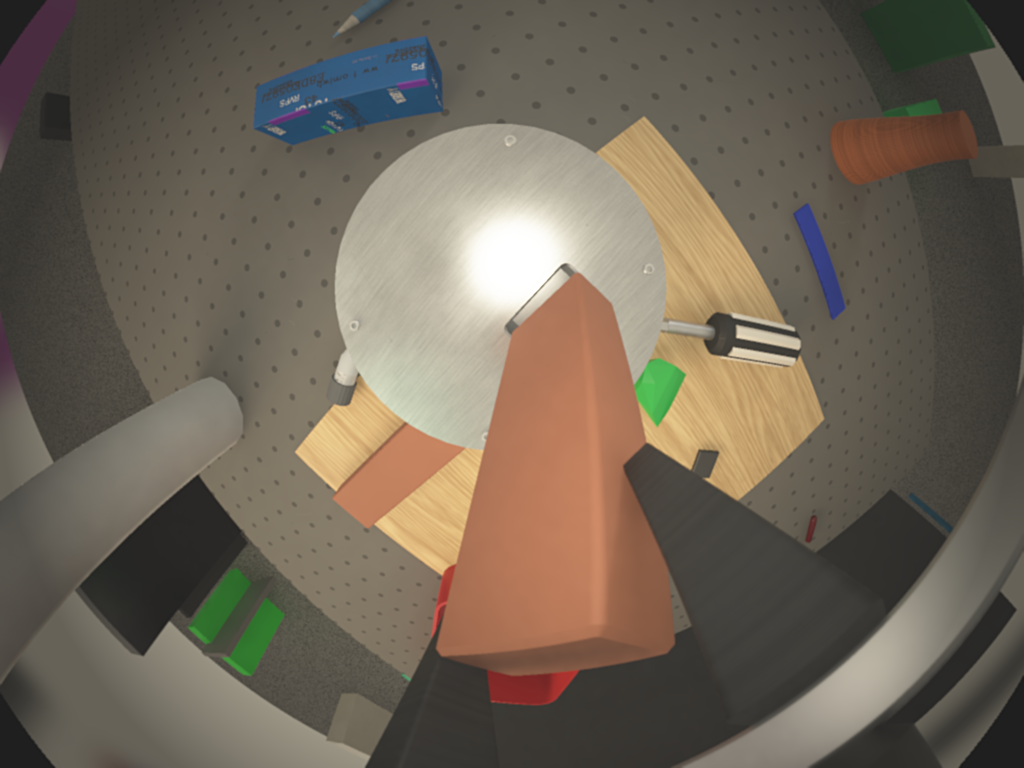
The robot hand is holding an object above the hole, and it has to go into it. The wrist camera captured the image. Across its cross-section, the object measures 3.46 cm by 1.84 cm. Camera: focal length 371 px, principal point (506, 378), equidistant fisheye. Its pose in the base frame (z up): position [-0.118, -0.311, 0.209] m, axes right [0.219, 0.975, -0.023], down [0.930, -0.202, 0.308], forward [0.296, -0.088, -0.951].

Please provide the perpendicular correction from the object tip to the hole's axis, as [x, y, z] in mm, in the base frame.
[-0.3, -1.4, 0.0]
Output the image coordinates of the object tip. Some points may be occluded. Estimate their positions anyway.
(561, 318)
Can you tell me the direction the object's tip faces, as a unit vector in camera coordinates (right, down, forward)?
[0.13, -0.58, 0.80]
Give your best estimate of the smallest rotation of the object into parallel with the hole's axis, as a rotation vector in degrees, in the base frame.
[-10, -16, 0]
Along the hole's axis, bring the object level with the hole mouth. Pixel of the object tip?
(556, 313)
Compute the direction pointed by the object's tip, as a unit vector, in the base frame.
[-0.27, 0.17, -0.95]
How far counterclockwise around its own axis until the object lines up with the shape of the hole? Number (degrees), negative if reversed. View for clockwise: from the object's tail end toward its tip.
0
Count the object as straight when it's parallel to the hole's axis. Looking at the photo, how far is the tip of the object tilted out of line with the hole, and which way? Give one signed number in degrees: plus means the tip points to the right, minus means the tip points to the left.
6°
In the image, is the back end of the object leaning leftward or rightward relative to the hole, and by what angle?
Leftward, 6°
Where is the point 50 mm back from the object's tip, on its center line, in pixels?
(559, 409)
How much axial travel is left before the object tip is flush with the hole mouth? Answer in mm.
Unclear when looking along the axis: roughly 7 to 23 mm. A look from the side would help.
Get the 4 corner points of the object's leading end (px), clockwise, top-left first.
(515, 333), (577, 273), (609, 304), (546, 359)
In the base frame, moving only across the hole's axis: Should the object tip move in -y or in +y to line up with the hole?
-y
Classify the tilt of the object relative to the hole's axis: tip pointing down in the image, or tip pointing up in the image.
Up
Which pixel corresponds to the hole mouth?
(553, 313)
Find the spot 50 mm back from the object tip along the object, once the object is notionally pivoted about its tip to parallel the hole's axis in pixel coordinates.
(587, 352)
